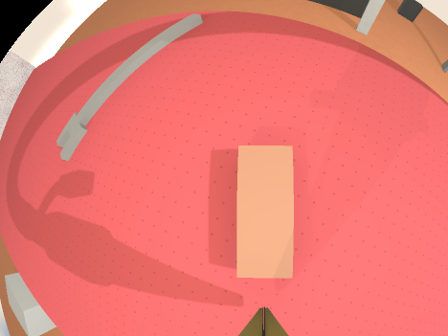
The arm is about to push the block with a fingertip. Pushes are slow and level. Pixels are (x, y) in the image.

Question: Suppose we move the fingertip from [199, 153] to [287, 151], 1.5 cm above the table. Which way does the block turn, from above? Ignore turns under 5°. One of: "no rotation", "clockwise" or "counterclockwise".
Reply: clockwise
